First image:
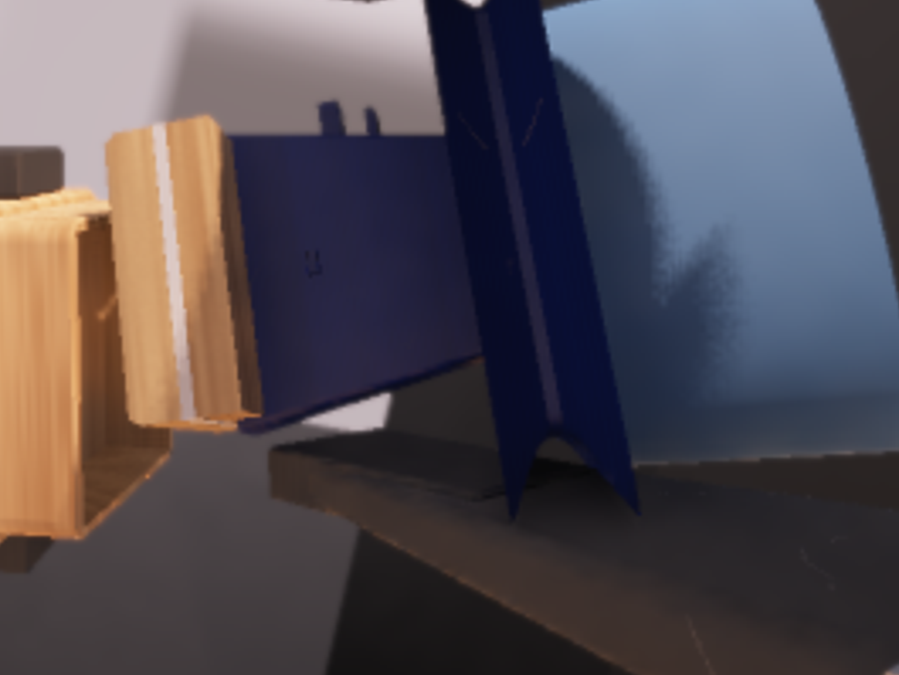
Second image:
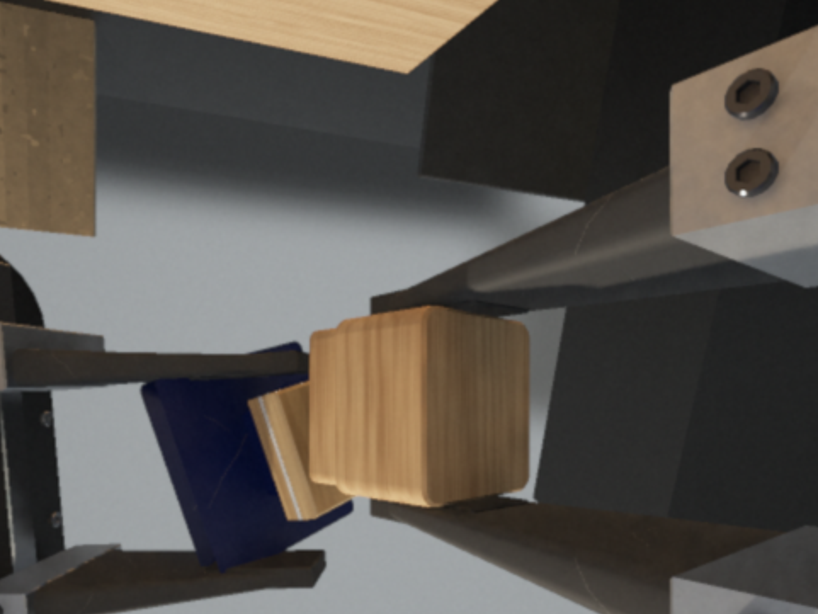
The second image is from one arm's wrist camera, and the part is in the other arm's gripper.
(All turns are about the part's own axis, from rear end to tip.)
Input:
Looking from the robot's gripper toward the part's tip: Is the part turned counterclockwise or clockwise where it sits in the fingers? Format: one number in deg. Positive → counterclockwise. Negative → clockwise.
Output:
-11.5
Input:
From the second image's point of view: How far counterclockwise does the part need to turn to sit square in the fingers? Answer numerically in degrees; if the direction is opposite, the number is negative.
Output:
-11.5
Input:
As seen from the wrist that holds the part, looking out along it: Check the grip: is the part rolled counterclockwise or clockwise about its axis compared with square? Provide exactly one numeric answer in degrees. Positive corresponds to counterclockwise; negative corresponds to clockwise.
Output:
-11.5
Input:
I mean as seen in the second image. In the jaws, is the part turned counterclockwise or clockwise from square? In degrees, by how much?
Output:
Counterclockwise, 11.5 deg
